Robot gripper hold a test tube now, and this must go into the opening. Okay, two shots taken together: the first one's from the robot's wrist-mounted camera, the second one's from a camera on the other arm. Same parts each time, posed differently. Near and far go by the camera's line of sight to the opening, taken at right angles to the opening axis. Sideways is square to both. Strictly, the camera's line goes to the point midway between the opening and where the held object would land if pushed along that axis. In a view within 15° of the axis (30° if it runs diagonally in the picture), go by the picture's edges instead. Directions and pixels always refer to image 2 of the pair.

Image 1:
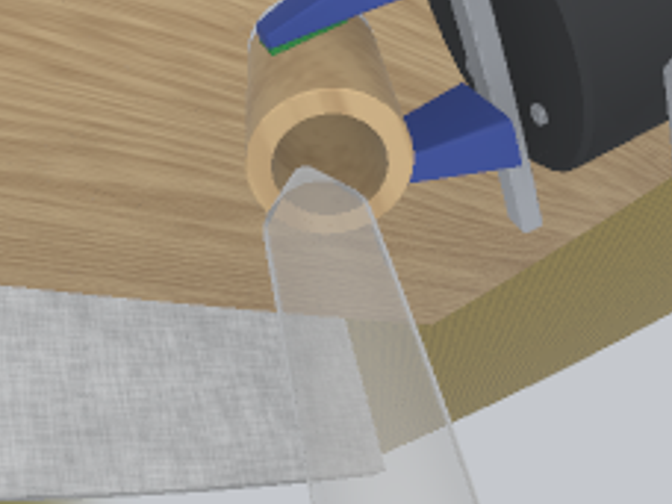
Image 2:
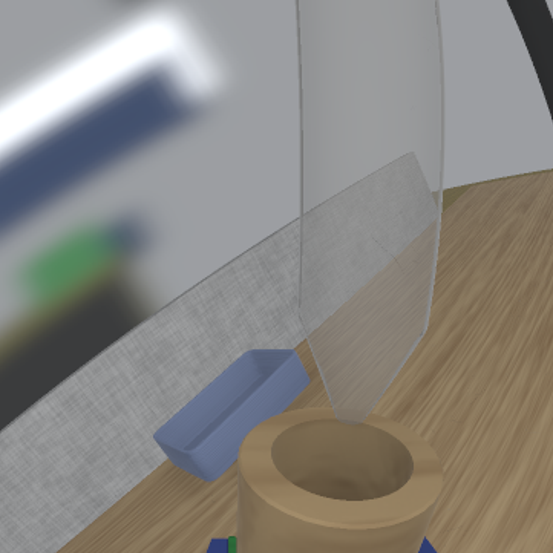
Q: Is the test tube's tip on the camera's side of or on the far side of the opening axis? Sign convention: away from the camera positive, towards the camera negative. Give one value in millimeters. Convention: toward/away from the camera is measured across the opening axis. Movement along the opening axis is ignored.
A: 4.9
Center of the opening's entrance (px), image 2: [343, 453]
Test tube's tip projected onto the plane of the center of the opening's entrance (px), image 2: [346, 437]
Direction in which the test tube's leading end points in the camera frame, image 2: [0.03, 0.89, 0.46]
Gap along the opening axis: 3.8 mm

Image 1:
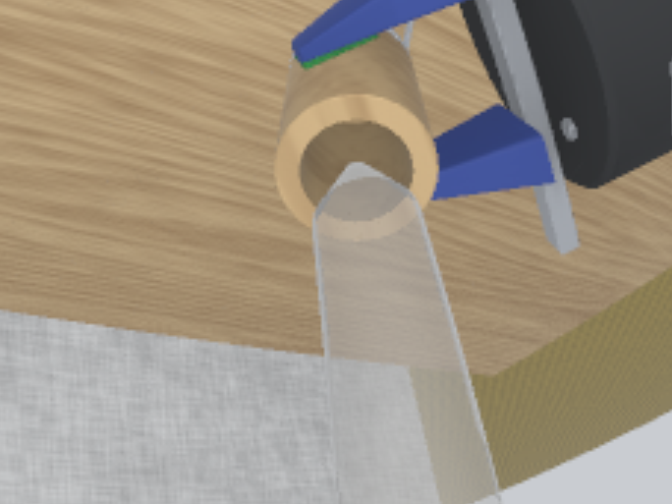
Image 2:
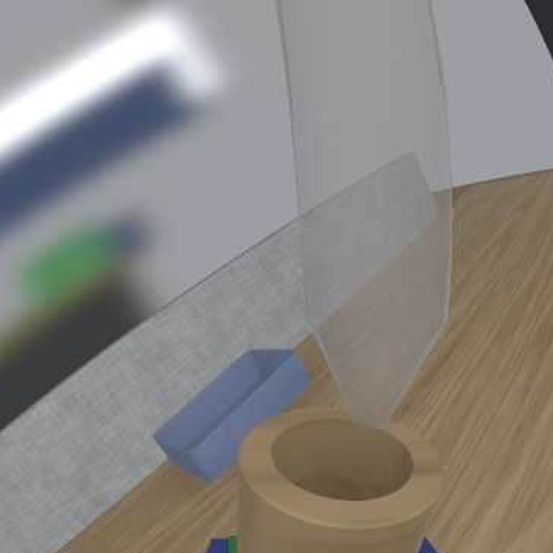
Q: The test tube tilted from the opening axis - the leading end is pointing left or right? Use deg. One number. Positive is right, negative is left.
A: 4
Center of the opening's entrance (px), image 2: [343, 453]
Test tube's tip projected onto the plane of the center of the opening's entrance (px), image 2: [363, 456]
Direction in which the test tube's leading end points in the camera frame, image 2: [0.10, 0.90, 0.42]
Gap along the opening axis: 6.1 mm

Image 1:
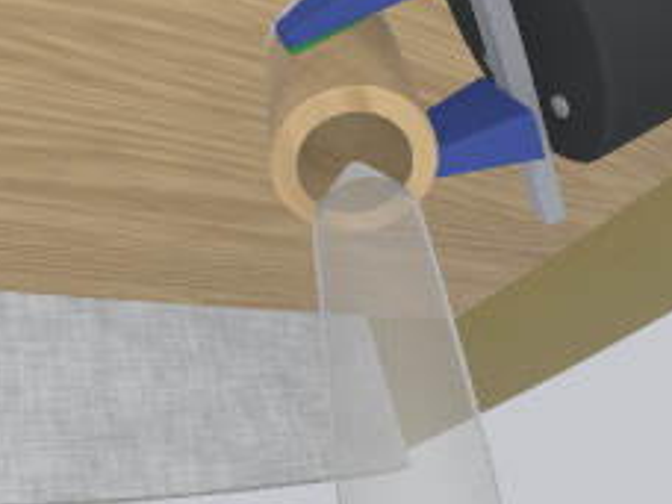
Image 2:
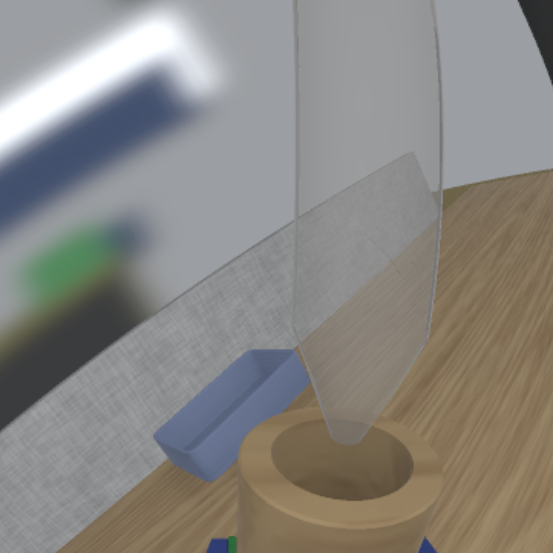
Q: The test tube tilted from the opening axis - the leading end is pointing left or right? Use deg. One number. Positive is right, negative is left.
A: 0
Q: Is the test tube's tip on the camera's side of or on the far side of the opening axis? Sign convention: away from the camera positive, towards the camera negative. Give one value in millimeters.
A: 0.0
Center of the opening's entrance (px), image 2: [343, 453]
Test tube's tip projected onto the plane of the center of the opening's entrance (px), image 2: [343, 453]
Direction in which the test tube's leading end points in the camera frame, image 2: [0.00, 0.93, 0.37]
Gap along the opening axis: 3.0 mm

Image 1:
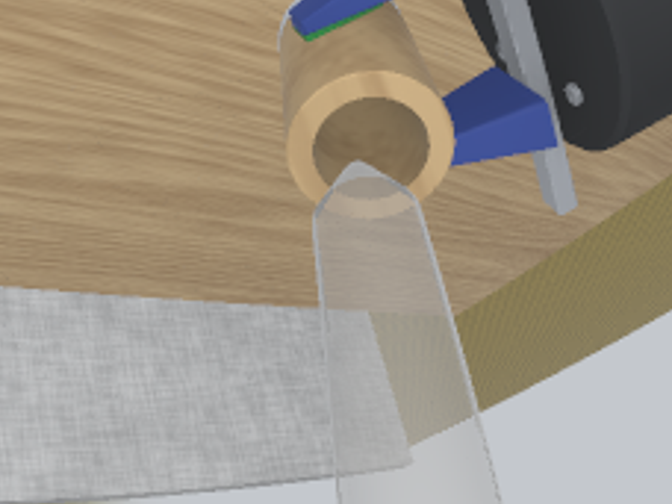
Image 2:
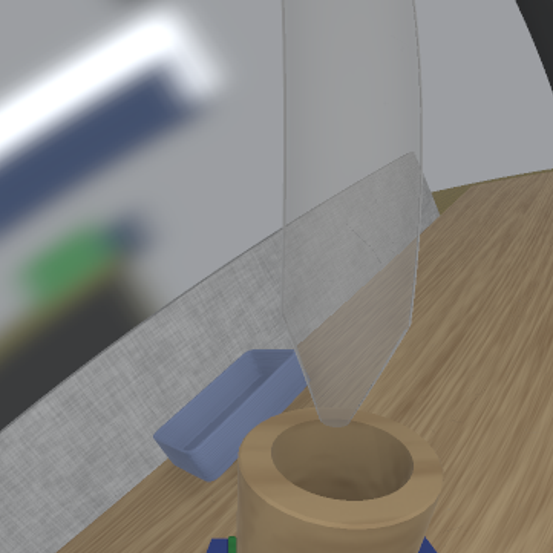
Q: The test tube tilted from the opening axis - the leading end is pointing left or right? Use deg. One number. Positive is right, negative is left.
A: 0
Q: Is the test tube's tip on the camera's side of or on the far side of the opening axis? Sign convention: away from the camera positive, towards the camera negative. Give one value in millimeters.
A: 3.2
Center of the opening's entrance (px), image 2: [343, 453]
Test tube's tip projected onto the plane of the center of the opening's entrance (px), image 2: [331, 441]
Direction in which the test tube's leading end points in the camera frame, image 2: [0.00, 0.93, 0.37]
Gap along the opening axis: 3.8 mm

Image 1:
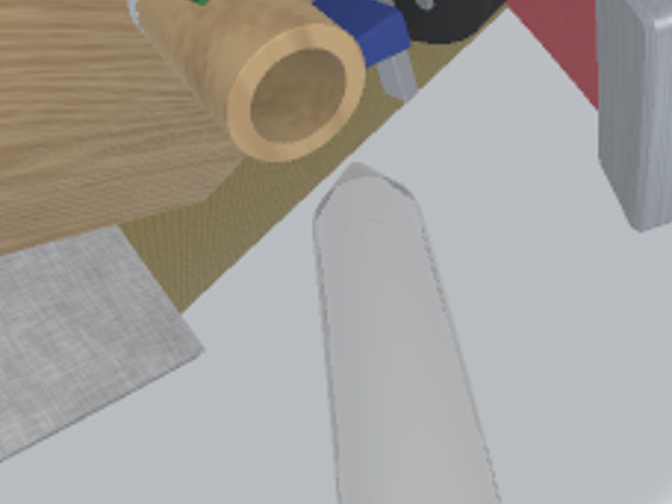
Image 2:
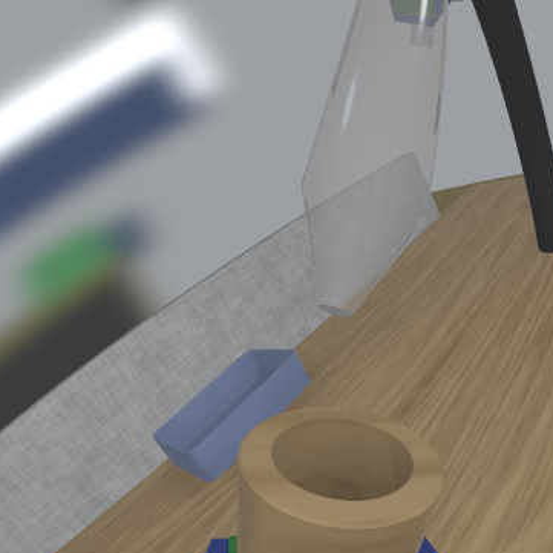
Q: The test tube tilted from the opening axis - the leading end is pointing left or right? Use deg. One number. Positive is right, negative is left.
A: -11
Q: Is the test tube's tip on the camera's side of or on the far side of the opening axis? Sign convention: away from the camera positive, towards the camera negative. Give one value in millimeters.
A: 0.4
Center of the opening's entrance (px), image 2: [343, 453]
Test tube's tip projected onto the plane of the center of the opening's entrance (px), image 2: [319, 449]
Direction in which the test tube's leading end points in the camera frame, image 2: [-0.31, 0.95, -0.01]
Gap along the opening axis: 21.0 mm

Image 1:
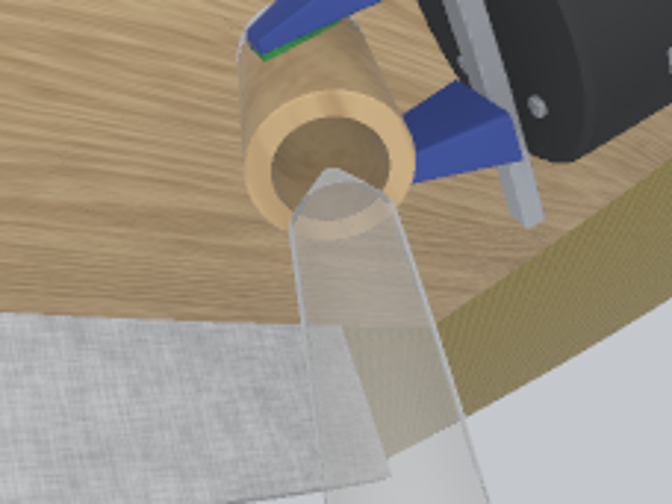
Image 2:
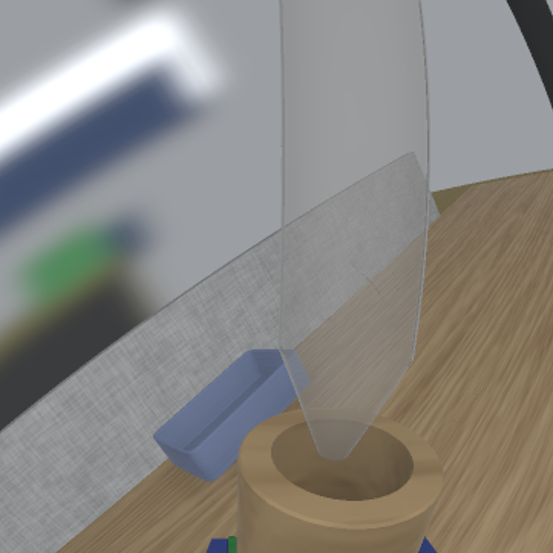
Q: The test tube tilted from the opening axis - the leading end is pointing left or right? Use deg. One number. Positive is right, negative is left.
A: 0
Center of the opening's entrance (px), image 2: [343, 453]
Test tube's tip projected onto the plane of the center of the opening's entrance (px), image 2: [333, 453]
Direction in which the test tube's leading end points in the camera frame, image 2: [0.00, 0.93, 0.37]
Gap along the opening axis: 0.2 mm
